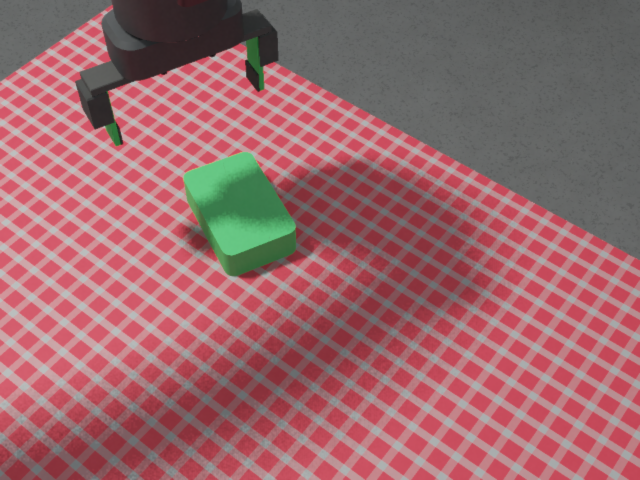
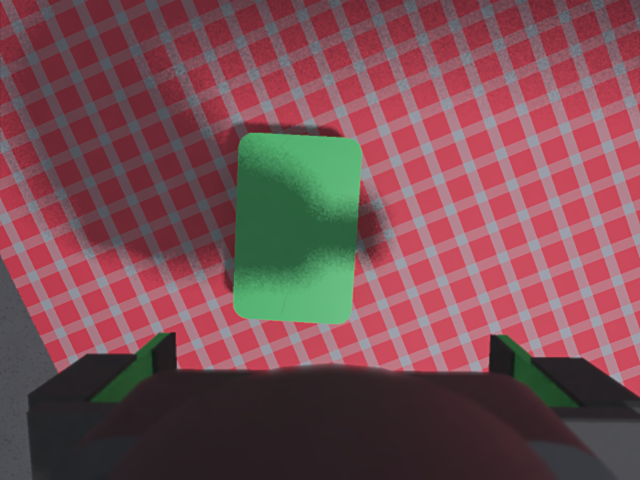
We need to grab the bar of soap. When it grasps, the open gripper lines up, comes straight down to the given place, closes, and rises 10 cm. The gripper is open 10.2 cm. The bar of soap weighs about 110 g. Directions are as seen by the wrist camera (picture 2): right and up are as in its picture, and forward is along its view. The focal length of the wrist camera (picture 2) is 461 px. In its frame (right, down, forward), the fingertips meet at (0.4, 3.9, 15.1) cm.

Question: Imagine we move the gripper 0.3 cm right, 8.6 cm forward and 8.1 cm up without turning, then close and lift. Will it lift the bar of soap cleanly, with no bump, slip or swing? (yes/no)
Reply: yes
